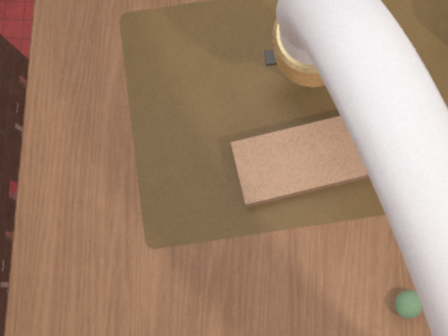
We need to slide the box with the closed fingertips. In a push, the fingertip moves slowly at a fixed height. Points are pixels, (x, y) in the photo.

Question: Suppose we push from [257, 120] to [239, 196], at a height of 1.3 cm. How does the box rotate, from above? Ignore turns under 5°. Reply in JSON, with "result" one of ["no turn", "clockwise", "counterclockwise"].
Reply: {"result": "counterclockwise"}
